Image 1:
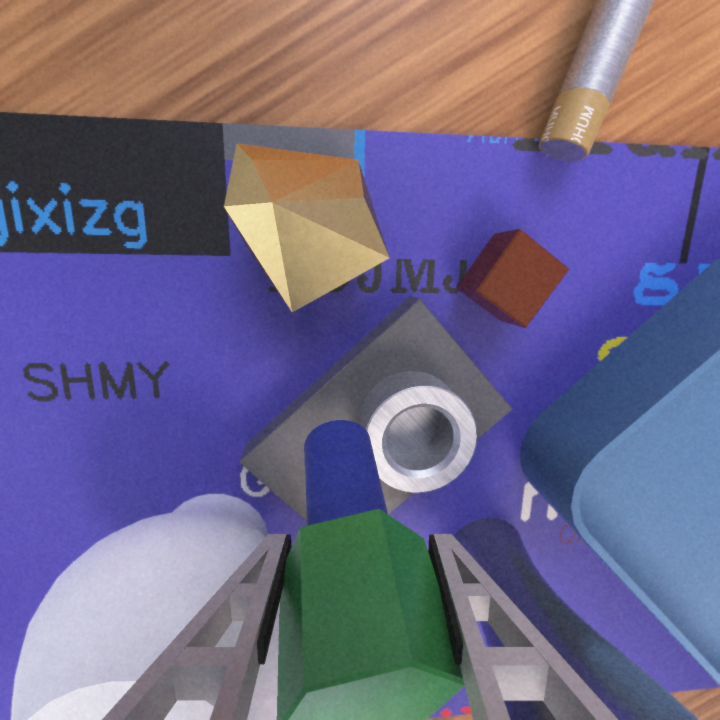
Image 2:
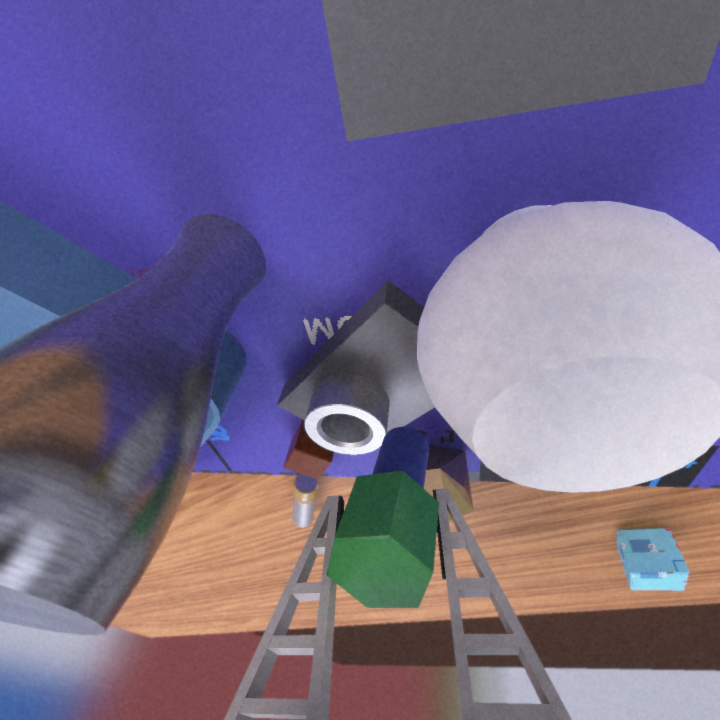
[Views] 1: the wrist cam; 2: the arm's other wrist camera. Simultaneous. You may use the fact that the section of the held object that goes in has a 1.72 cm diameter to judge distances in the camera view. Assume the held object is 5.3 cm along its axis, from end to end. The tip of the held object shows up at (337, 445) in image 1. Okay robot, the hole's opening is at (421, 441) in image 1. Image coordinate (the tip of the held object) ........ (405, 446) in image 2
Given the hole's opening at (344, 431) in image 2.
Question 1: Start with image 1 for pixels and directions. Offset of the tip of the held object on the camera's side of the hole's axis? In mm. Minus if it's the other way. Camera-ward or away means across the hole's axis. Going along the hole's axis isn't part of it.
10

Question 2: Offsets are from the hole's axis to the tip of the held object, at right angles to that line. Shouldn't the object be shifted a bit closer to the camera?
No

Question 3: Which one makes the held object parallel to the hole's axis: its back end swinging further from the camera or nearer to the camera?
Nearer
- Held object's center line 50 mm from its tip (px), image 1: (369, 681)
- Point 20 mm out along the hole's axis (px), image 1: (443, 479)
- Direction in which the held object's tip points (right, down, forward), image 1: [-0.15, -0.54, 0.83]
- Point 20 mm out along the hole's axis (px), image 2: (335, 478)
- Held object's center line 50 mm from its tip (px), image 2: (379, 564)
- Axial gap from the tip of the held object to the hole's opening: 5 mm
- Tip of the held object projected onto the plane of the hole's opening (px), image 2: (406, 435)
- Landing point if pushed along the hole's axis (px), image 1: (336, 437)
